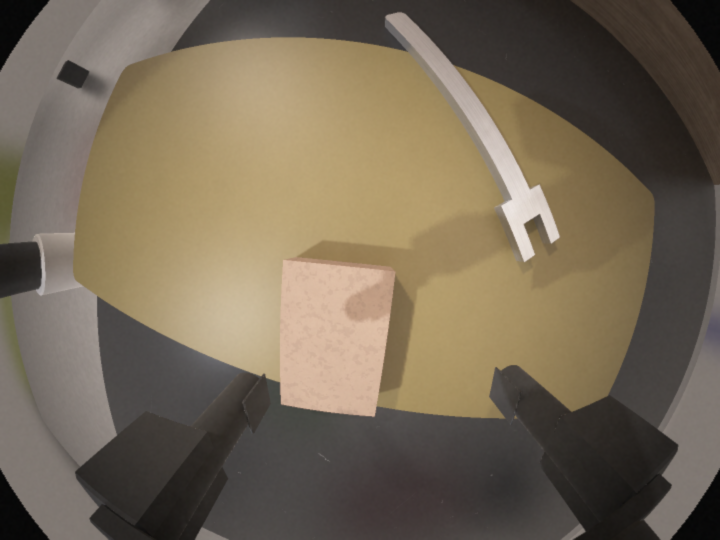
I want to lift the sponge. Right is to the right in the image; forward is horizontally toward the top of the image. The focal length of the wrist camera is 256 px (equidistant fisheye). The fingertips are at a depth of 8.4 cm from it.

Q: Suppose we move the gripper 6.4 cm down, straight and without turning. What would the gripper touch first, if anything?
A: The sponge

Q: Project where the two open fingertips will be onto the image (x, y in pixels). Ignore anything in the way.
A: (304, 333) and (445, 330)
